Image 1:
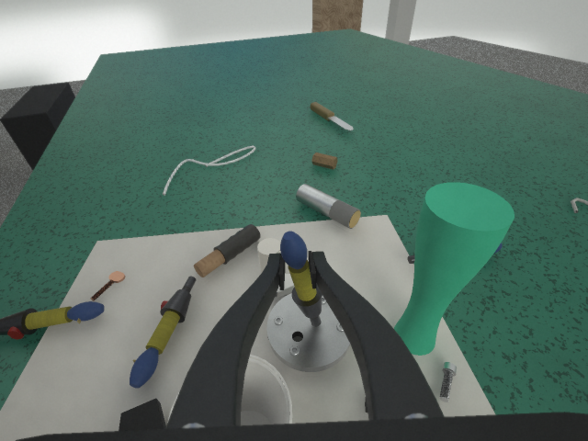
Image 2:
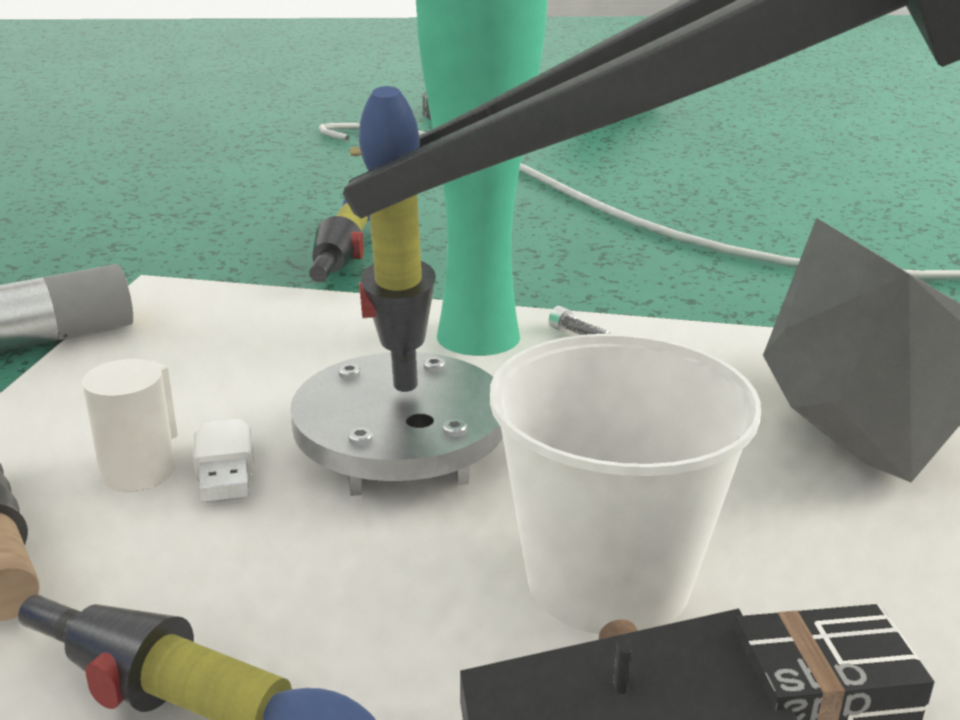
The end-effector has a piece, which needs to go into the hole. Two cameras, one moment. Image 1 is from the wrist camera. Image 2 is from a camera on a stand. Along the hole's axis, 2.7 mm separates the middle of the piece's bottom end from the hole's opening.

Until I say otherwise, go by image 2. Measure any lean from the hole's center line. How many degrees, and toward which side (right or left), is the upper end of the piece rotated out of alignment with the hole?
2° to the left

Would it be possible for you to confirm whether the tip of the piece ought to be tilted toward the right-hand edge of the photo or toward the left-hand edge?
It ought to be tilted toward the left-hand edge.

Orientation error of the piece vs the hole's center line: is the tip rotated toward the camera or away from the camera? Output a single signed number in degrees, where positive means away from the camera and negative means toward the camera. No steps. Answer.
10

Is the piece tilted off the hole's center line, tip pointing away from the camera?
Yes

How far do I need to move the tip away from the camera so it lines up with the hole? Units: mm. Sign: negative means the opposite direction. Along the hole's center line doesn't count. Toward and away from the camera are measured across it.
-14.8

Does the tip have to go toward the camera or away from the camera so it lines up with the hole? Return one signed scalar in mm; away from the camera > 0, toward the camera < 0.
-14.8
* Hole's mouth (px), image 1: (297, 336)
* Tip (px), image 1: (316, 322)
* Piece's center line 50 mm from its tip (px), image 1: (302, 277)
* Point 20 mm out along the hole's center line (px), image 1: (296, 319)
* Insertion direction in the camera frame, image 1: [0.03, 0.78, 0.63]
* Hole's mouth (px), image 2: (419, 420)
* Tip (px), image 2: (405, 384)
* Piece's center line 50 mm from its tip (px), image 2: (394, 224)
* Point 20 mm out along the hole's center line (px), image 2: (418, 352)
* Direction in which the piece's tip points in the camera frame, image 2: [0.01, 0.79, 0.61]
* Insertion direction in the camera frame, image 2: [-0.01, 0.89, 0.46]
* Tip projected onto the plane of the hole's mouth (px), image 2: (405, 393)
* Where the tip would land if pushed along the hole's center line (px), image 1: (316, 324)

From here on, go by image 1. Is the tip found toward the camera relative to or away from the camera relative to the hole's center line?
Away
